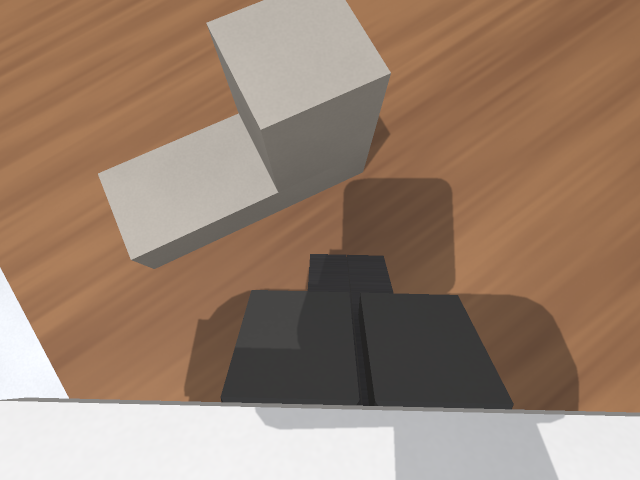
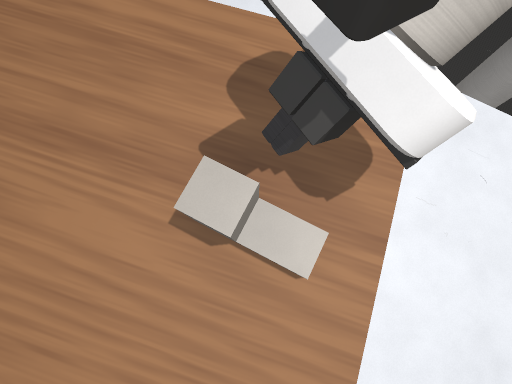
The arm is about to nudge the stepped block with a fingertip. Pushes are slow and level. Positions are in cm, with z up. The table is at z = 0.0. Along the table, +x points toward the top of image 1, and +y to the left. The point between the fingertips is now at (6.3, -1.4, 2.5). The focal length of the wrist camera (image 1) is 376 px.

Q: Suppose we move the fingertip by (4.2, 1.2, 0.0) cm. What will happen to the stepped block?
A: It slides, and turns counterclockwise by about 10° (seen from above).

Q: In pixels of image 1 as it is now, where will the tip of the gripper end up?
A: (302, 152)

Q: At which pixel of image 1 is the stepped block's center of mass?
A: (265, 140)

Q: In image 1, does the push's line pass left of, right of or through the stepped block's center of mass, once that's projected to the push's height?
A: Right of it

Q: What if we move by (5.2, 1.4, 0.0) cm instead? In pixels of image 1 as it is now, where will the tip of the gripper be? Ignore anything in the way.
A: (297, 121)

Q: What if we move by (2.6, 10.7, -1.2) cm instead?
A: (14, 213)

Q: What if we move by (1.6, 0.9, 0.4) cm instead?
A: (310, 229)

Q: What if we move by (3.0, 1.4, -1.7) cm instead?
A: (300, 206)

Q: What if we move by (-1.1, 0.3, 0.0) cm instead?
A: (332, 325)

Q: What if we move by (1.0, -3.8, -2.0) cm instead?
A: (451, 265)
